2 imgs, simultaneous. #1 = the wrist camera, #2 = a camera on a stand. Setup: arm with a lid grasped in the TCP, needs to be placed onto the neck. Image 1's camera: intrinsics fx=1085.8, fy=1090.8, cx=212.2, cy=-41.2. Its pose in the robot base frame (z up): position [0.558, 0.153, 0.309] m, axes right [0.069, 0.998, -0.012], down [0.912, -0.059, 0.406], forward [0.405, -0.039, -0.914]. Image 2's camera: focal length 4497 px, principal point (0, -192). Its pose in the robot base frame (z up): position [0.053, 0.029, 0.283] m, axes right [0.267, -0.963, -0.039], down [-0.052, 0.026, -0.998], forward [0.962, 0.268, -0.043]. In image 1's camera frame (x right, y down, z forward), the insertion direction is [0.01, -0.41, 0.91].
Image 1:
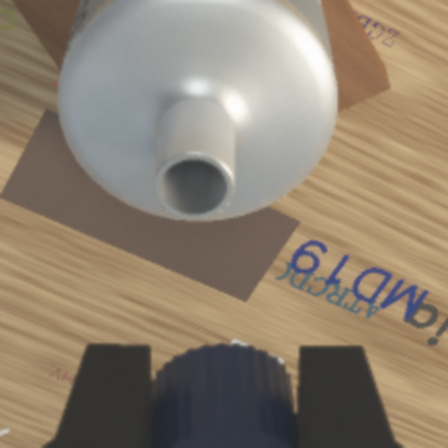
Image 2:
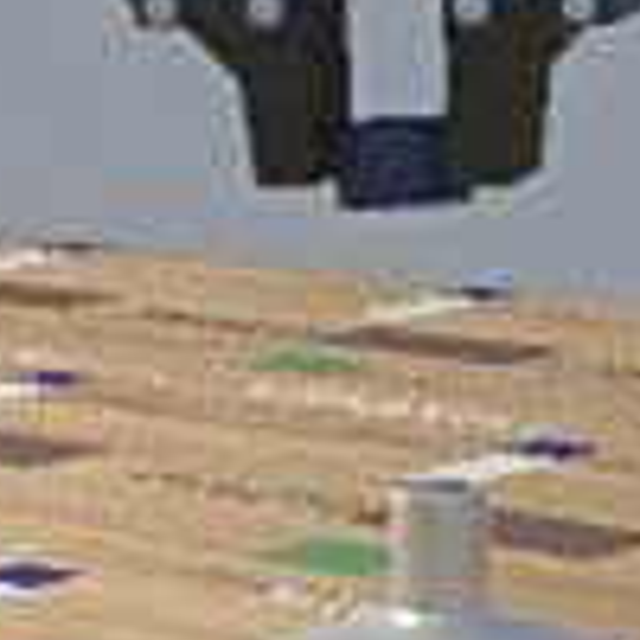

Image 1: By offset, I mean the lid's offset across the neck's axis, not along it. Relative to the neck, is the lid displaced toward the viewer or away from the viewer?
Away from the viewer
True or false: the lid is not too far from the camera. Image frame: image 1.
False
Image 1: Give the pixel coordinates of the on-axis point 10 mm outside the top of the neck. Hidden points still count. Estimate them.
(191, 225)
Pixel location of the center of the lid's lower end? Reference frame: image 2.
(404, 206)
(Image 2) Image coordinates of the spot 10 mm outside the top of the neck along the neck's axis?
(435, 414)
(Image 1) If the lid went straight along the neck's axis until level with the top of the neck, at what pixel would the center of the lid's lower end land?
(222, 213)
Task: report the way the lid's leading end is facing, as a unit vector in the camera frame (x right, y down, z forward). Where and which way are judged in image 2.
[0.05, 0.99, -0.13]
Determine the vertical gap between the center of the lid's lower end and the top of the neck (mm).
38
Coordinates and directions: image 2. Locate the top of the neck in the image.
(438, 486)
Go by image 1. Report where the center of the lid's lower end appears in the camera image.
(220, 388)
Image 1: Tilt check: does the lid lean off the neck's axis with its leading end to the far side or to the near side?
Near side
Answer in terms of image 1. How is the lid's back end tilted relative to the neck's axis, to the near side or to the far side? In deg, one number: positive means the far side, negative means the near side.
9
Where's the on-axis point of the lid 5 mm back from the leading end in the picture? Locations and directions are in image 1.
(223, 422)
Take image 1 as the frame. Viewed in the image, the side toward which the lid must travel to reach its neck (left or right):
Left
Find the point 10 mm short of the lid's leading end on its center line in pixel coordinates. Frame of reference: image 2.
(400, 135)
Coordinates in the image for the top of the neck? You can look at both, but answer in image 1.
(193, 187)
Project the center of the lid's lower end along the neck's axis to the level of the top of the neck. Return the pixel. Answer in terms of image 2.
(414, 478)
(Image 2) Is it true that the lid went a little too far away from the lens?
Yes
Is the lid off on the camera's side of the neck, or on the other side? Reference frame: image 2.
the other side
